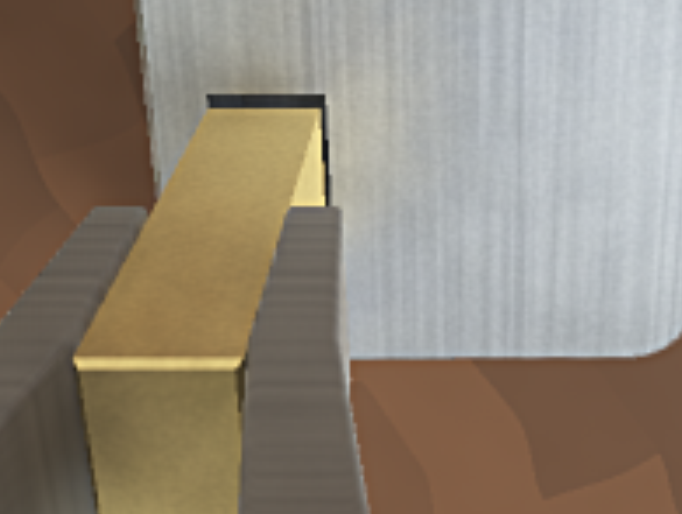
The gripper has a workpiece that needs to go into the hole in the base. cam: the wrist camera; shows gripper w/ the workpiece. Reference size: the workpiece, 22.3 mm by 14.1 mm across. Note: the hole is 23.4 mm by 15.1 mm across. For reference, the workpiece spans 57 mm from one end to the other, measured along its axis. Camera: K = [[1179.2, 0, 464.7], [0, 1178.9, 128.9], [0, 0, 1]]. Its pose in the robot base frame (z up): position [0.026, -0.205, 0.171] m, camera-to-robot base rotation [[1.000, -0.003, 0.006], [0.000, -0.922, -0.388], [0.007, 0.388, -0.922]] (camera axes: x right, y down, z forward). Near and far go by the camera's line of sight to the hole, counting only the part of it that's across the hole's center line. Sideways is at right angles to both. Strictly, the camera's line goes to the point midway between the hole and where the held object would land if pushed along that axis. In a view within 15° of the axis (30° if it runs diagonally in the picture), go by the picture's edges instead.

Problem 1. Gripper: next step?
It's lined up and straight, so push it straight in.
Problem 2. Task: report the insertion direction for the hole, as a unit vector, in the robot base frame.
[0.00, 0.00, -1.00]
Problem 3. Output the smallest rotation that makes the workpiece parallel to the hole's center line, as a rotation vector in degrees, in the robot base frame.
[0, 0, 0]
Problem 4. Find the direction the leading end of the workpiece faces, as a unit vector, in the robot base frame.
[0.01, 0.00, -1.00]
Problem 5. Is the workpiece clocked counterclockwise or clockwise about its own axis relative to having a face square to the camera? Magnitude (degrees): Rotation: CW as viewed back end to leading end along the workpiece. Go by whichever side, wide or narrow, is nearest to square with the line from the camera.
counterclockwise, 20.9 deg
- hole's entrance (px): (272, 177)
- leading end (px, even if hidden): (270, 186)
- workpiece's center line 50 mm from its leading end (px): (186, 424)
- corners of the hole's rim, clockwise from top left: (206, 94), (325, 94), (333, 255), (221, 256)
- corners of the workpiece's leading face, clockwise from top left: (214, 111), (315, 111), (323, 257), (227, 257)
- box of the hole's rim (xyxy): [206, 94, 333, 256]
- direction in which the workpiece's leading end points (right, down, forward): [0.00, -0.39, 0.92]
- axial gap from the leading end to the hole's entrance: 0.18 cm
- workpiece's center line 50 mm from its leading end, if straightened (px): (190, 424)
